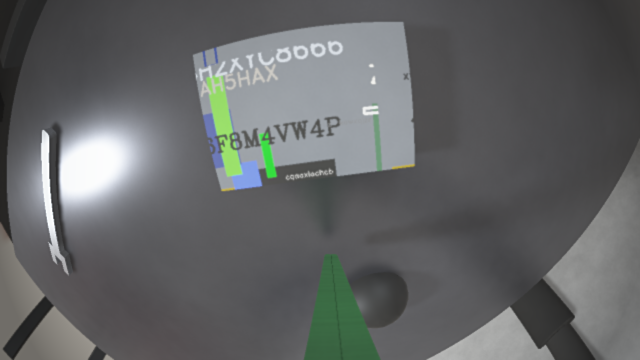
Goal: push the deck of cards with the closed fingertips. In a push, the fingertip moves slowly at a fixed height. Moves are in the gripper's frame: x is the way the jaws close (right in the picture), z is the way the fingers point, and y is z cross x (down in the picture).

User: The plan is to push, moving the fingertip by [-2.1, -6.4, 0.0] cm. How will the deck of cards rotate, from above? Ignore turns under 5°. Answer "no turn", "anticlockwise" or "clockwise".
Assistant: clockwise
